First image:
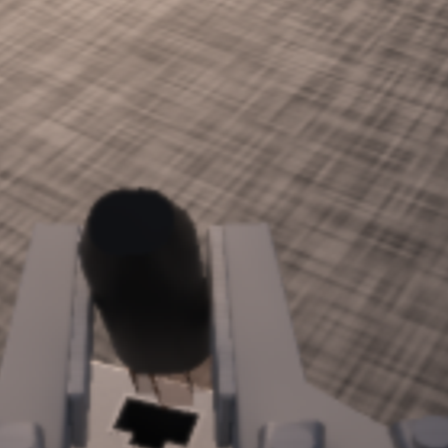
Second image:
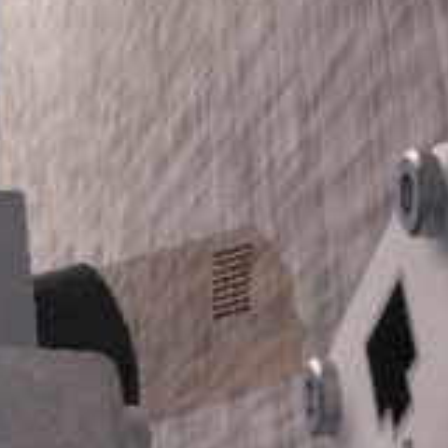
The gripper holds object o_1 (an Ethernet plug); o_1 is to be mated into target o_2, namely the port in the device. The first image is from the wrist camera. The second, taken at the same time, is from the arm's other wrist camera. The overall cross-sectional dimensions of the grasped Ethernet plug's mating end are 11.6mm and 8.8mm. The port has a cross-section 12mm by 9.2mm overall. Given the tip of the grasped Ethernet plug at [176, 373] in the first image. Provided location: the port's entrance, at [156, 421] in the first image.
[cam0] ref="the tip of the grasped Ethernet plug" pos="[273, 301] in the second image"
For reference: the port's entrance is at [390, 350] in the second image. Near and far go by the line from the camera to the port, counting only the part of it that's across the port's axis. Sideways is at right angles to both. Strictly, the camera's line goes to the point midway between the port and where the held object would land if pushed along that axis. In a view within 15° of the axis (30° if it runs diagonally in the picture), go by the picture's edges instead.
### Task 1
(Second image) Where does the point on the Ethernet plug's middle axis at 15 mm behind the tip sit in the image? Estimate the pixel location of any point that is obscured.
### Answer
[110, 349]
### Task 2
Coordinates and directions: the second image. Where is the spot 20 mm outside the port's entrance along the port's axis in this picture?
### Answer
[157, 336]
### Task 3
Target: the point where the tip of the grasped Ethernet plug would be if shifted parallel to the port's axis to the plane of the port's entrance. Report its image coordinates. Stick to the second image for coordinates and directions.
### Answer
[391, 309]
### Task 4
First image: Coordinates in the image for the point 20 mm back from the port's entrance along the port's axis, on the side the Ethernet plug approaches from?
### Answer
[156, 340]
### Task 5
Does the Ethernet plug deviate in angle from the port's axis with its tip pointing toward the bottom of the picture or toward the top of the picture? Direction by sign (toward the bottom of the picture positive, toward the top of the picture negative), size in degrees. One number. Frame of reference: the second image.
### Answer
-17
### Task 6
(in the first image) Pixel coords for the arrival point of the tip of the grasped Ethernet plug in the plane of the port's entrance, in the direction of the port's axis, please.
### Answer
[175, 413]
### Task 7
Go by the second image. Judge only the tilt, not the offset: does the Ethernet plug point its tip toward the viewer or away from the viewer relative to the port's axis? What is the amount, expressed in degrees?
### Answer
away, 8°
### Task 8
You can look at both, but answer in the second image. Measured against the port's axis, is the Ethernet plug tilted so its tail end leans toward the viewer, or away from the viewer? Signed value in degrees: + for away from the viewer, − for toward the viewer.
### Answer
-8
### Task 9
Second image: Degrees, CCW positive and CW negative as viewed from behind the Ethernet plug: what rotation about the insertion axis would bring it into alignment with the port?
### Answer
-18°
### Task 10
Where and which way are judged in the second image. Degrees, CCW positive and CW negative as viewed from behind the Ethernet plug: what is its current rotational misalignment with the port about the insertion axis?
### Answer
18°
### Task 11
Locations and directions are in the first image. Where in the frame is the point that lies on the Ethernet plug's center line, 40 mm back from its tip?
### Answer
[140, 254]
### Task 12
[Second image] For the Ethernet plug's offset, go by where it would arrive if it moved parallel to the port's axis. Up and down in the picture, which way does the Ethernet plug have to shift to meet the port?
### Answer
Down
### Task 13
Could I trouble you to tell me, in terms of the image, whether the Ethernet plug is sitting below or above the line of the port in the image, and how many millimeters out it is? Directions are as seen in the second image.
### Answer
Above, 3.3 mm
